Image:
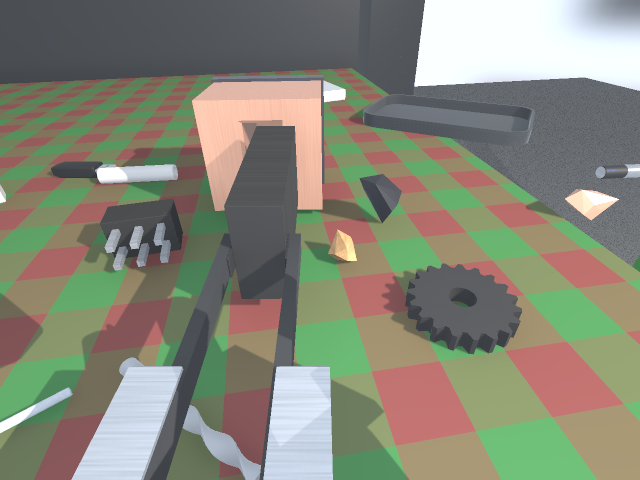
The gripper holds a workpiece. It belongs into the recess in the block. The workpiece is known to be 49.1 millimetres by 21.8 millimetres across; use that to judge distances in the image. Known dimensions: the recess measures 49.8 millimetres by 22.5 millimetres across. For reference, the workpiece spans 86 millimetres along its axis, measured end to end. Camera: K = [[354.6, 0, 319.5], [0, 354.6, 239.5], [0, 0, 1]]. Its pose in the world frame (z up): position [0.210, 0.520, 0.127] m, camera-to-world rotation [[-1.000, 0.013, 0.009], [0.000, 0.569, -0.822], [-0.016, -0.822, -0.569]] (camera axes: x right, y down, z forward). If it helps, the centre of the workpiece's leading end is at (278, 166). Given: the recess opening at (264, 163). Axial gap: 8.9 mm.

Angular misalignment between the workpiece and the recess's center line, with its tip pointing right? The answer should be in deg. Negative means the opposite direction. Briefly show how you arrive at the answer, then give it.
Tip at (278, 166)
50 mm back along its center line: (269, 210)
If it were straight, that would be at (269, 206)
The difference has a component of 1.6 px right
At about 2.05 px/mm, that's 1.6 / 2.05 = 0.8 mm
Its rear end leans asin(0.8 / 50) = 1° that way, so its tip points left
So: -1
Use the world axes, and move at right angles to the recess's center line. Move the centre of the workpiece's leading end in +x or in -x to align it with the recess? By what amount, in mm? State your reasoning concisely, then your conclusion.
Move right ≈ -8.8 mm, along [-0.94, 0.00, -0.34]
Move away from the camera ≈ 5.2 mm, along [0.34, 0.00, -0.94]
x: -8.8 × -0.94 + 5.2 × 0.34 = 10.0 mm
So: 10.0 mm +x
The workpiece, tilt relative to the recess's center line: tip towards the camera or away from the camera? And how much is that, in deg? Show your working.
If it were straight, the workpiece would be seen about 24° from end-on
It's seen about 26° from end-on
Its rear end leans 26 - 24 = 2° away from the camera, so its tip points towards the camera
So: 2 degrees towards
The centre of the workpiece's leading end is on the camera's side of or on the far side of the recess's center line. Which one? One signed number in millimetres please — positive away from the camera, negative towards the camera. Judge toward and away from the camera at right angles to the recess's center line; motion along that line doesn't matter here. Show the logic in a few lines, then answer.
Tip at (278, 166), recess at (264, 163)
Gap along the axis ≈ 8.9 mm
Pushed straight in, it lands at (280, 160)
Its miss has a component of 7.6 px towards the camera
Scale that way ≈ 1.48 px/mm
Offset = 7.6 / 1.48 = 5.1 mm
So: -5.1
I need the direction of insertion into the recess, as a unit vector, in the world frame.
[0.00, -1.00, 0.00]
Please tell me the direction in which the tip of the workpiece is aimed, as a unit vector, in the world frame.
[0.00, -1.00, 0.04]
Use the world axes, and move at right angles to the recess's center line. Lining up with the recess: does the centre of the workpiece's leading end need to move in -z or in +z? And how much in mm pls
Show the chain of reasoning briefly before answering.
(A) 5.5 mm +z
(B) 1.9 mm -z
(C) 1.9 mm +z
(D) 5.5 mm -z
Move right ≈ -8.8 mm, along [-0.94, 0.00, -0.34]
Move away from the camera ≈ 5.2 mm, along [0.34, 0.00, -0.94]
z: -8.8 × -0.34 + 5.2 × -0.94 = -1.9 mm
So: B
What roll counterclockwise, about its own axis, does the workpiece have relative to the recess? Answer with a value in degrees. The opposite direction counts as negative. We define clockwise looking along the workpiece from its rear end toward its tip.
-1
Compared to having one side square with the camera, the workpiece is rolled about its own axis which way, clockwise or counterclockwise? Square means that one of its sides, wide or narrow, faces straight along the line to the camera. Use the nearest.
Counterclockwise
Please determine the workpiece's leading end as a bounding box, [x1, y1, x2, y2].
[256, 126, 298, 201]
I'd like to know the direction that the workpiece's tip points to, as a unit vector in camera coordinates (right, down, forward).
[0.00, -0.60, 0.80]
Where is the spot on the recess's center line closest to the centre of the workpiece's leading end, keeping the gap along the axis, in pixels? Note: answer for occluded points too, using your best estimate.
(262, 169)
